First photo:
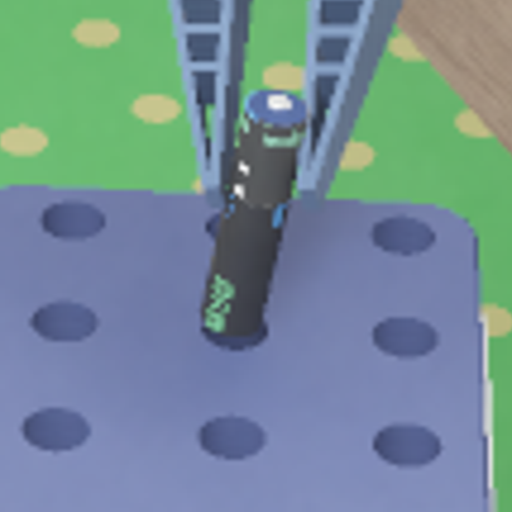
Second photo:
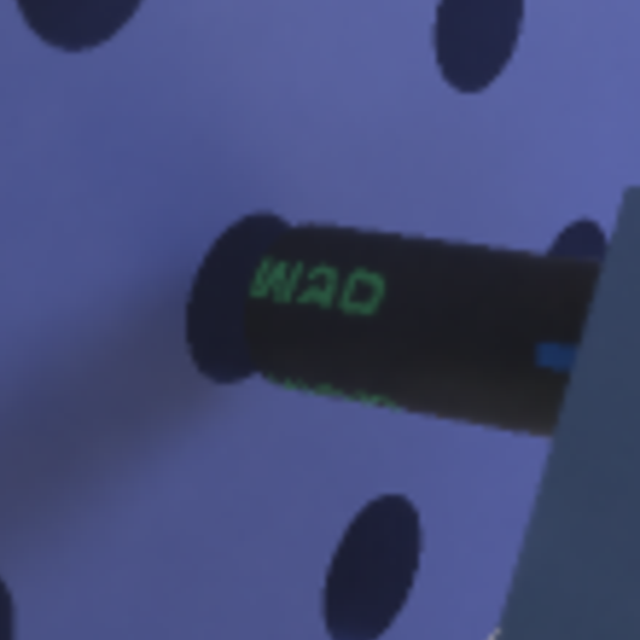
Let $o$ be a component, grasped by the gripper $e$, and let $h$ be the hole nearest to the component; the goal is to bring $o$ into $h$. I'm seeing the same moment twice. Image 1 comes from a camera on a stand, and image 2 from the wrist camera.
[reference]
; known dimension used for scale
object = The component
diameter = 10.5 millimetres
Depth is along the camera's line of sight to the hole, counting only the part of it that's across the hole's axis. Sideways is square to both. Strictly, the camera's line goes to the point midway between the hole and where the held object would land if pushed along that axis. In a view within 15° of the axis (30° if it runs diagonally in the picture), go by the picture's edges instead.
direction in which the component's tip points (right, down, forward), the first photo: [-0.18, 0.74, 0.65]
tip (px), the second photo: (299, 304)

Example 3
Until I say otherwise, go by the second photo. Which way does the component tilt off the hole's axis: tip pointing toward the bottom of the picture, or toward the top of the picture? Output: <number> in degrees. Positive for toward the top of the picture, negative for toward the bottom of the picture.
-5

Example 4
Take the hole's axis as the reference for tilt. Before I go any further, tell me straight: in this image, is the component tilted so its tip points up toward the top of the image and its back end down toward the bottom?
No
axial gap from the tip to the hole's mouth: 3 mm
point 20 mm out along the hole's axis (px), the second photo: (501, 369)

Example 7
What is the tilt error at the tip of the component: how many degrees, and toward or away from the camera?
6° away from the camera

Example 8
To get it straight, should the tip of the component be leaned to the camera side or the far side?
Lean it 6° to the camera side.
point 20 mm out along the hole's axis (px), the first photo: (240, 233)
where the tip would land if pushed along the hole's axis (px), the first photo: (229, 333)
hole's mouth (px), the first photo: (235, 329)
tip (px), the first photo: (230, 318)
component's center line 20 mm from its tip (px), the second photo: (546, 344)

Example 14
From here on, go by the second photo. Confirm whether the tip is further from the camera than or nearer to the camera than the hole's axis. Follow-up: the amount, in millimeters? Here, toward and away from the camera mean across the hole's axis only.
further, 1 mm

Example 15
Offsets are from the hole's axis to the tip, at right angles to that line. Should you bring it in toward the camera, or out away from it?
In toward the camera
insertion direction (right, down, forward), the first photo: [-0.05, 0.76, 0.65]
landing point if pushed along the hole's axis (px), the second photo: (261, 294)
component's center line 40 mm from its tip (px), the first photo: (273, 126)
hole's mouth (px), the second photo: (246, 297)
